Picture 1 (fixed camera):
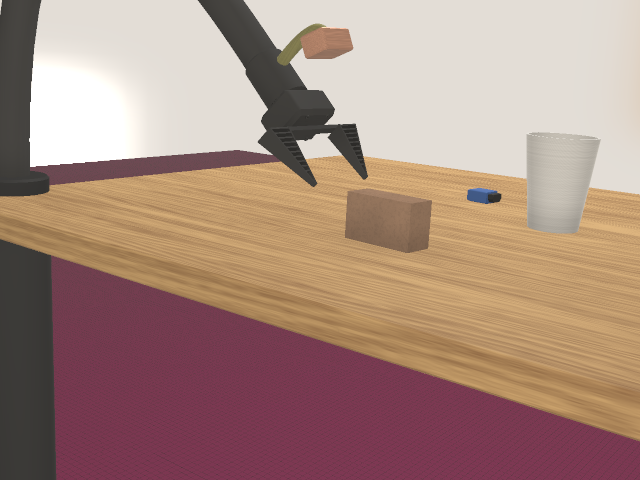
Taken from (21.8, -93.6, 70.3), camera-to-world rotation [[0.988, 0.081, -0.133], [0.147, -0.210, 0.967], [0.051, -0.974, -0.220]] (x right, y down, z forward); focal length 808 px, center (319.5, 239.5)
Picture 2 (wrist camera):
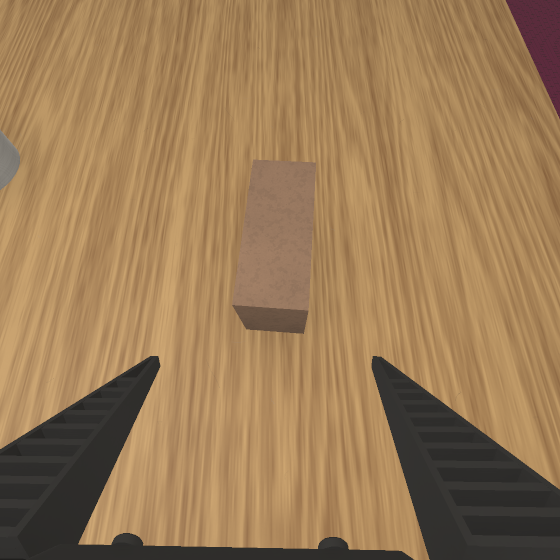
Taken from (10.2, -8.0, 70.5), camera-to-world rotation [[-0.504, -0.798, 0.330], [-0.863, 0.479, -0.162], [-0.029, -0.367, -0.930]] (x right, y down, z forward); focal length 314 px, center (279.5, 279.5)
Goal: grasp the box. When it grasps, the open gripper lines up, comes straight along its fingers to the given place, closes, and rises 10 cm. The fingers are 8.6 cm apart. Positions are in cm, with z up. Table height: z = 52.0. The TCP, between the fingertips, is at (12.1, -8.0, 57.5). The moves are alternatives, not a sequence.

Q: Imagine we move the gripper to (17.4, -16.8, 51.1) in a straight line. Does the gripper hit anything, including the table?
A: Yes.

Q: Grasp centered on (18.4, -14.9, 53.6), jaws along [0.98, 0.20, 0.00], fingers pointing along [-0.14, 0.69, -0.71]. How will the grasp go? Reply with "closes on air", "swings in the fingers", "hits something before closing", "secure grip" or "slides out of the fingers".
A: slides out of the fingers

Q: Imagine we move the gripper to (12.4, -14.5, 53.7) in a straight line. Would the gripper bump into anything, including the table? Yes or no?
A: Yes

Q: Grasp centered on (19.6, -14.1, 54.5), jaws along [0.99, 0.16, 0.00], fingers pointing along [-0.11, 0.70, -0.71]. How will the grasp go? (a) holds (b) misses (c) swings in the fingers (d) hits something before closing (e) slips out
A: e

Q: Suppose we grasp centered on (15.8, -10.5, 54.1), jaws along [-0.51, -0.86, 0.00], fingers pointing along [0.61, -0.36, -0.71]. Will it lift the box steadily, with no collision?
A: Yes.

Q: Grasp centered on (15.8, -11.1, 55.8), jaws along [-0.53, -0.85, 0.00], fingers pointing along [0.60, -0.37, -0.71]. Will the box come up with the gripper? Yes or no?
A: Yes

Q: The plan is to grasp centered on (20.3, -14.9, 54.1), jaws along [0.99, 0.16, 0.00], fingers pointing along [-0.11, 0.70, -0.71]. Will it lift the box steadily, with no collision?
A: No.

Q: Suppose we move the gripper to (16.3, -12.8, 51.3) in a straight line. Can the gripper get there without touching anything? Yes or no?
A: No

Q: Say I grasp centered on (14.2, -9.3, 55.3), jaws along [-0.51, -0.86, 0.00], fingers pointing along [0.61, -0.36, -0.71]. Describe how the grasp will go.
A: It's held firmly, and lifts cleanly.

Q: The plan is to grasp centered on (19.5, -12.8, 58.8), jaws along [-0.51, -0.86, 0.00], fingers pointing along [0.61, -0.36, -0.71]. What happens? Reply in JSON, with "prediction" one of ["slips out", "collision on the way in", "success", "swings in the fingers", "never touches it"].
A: {"prediction": "never touches it"}
